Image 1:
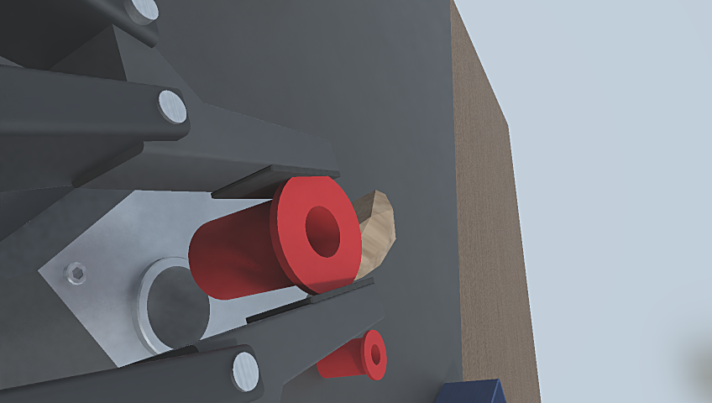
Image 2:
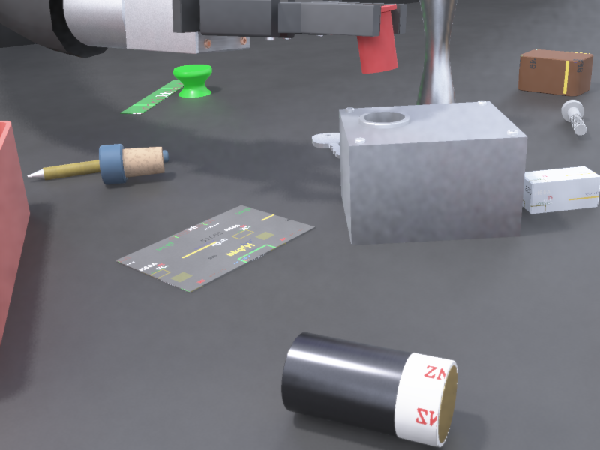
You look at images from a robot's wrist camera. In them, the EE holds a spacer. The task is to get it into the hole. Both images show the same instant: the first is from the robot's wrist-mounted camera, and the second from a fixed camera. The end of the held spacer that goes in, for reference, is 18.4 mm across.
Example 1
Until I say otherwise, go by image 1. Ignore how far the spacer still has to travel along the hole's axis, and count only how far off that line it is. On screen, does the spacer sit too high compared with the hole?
Yes
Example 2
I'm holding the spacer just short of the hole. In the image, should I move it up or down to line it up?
down
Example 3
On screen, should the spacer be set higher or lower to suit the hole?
lower
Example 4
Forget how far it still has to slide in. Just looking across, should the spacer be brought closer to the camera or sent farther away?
farther away
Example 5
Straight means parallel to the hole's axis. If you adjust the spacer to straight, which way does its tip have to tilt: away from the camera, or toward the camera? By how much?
Toward the camera, 9 degrees
